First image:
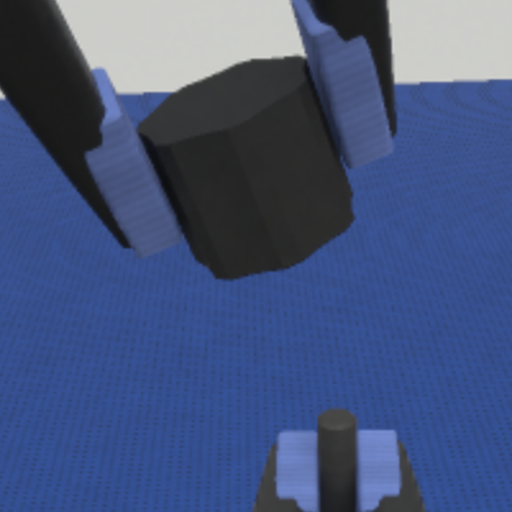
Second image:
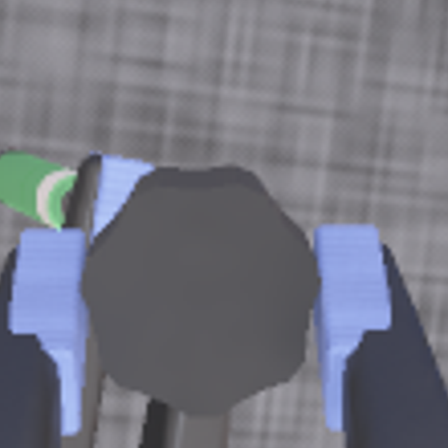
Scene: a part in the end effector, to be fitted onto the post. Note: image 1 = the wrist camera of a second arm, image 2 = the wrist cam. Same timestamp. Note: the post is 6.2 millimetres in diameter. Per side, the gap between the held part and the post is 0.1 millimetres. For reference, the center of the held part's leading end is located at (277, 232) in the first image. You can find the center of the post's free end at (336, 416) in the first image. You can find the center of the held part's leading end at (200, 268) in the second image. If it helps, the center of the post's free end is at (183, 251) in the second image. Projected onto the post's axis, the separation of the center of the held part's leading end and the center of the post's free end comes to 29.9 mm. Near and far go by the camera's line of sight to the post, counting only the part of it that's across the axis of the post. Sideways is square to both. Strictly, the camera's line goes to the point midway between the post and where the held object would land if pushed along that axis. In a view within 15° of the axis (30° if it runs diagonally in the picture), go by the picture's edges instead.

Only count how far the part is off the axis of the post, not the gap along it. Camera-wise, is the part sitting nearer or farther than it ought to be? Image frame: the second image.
nearer

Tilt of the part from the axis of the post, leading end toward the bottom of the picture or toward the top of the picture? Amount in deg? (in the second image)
8 degrees up

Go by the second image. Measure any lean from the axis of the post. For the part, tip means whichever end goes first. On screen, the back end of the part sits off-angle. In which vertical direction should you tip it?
Up

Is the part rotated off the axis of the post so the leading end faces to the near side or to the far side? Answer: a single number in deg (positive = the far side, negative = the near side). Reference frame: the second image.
16

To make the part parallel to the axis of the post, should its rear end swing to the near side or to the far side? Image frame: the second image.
Far side
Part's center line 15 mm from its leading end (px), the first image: (237, 134)
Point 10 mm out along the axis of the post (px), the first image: (335, 359)
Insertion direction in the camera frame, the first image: [0.02, 0.82, 0.57]
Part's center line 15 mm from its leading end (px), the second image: (200, 291)
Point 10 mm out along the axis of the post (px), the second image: (208, 261)
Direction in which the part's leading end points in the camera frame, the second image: [-0.03, -0.19, 0.98]
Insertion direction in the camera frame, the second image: [-0.34, -0.17, 0.92]
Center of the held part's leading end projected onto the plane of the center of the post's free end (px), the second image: (127, 235)
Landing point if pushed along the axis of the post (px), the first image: (286, 414)
